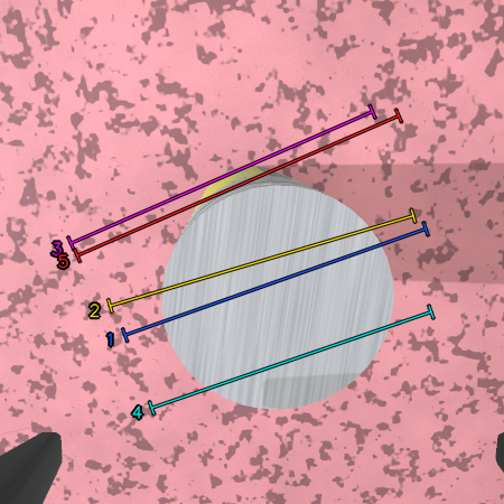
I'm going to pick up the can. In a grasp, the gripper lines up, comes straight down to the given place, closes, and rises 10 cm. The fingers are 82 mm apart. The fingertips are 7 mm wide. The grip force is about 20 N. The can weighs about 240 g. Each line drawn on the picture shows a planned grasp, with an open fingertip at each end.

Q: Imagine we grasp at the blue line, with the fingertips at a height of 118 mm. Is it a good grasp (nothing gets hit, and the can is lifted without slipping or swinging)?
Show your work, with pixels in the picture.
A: Open fingertips: (125, 335) and (425, 228)
Way in: clear.
The fingers overlap it by 16 mm from their tips.
Width at the pads: 52 mm
Once gripped, the pads press on it head-on.
Weight: about 240 g
Center of mass: (260, 247), 1 mm horizontally from the middle of where it's gripped
The pads can hold that.
Answer: Yes.
